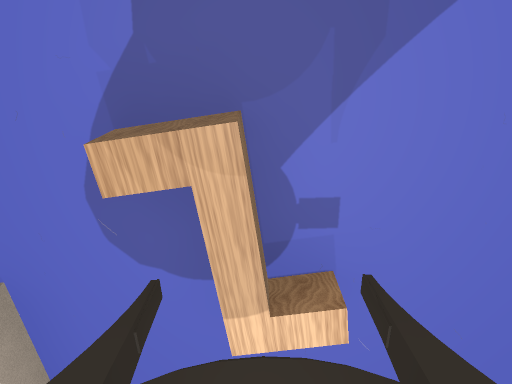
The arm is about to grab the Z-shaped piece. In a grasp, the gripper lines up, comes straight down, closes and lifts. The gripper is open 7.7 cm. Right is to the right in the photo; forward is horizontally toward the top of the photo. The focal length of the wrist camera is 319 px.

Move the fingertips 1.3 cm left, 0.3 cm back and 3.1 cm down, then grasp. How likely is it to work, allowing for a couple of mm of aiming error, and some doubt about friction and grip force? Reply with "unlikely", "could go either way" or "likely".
likely
